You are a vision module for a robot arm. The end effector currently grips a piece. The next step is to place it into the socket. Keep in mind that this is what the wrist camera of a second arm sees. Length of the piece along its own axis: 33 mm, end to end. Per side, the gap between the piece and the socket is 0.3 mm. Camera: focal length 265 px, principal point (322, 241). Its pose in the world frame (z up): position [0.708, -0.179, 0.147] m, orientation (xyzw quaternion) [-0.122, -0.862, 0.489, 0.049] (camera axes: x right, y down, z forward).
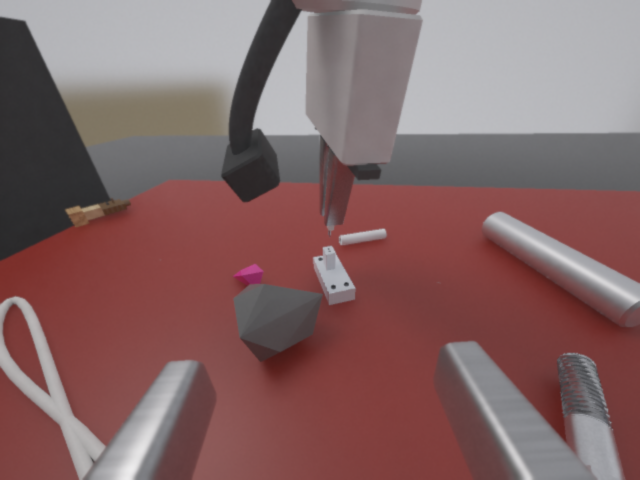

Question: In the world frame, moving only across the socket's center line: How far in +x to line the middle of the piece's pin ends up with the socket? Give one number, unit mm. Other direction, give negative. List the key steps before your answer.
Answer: Move right ≈ -0.3 mm, along [-0.96, 0.27, 0.00]
Move away from the camera ≈ -12.5 mm, along [-0.27, -0.96, 0.00]
x: -0.3 × -0.96 + -12.5 × -0.27 = 3.7 mm
Answer: 3.7
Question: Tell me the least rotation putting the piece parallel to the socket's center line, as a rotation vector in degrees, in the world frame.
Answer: [9, 3, 0]
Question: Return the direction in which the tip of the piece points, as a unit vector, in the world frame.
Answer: [0.06, -0.16, -0.99]
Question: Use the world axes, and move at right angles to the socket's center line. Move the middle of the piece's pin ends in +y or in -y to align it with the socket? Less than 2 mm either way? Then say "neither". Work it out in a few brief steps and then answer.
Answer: Move right ≈ -0.3 mm, along [-0.96, 0.27, 0.00]
Move away from the camera ≈ -12.5 mm, along [-0.27, -0.96, 0.00]
y: -0.3 × 0.27 + -12.5 × -0.96 = 11.9 mm
Answer: +y
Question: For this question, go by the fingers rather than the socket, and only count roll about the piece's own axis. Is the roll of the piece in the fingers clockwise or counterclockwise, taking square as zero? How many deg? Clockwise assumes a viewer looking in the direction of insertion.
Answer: Unclear from this view: probably between 45° clockwise and 27° counterclockwise. I'd look again from closer, or from another side.
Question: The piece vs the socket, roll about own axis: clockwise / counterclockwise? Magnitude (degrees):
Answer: Unclear from this view: probably between 54° clockwise and 18° counterclockwise. A closer look or another angle would help.
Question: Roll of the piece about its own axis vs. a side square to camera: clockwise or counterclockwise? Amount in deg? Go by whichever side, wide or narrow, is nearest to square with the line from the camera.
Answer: Hard to tell from this view: somewhere between 17° clockwise and 55° counterclockwise. I'd look again from closer, or from another side.
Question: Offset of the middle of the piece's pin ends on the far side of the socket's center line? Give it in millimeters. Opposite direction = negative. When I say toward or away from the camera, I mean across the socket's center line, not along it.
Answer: 12.5
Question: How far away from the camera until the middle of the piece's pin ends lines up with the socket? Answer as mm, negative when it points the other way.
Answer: -12.5
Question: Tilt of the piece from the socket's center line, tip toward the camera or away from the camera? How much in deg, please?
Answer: Can't tell exactly from this view: somewhere between 7° toward and 31° away. I'd look again from closer, or from another side.
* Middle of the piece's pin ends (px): (329, 235)
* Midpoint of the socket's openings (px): (329, 250)
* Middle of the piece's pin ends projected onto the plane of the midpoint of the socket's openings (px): (329, 242)
